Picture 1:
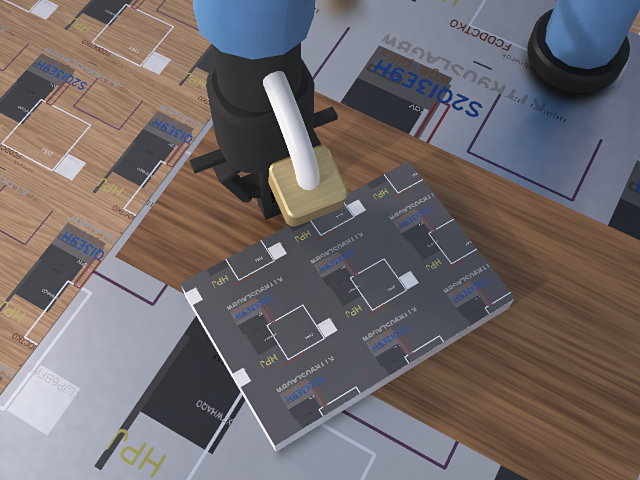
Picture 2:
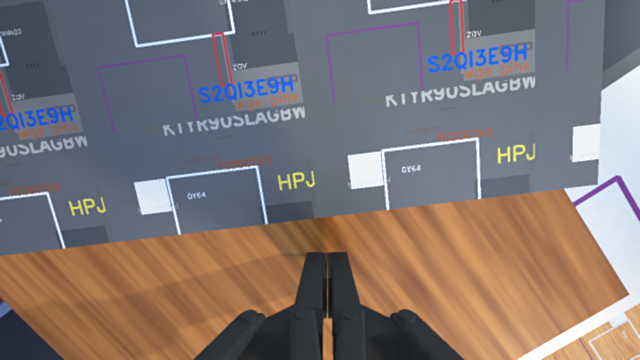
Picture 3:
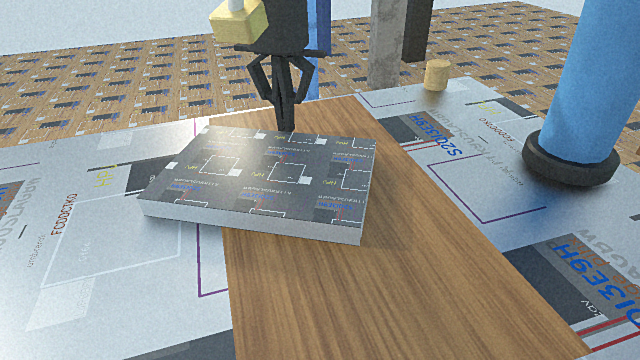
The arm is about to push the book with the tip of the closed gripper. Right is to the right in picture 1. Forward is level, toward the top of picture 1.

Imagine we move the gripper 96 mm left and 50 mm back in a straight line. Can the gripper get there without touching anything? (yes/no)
yes
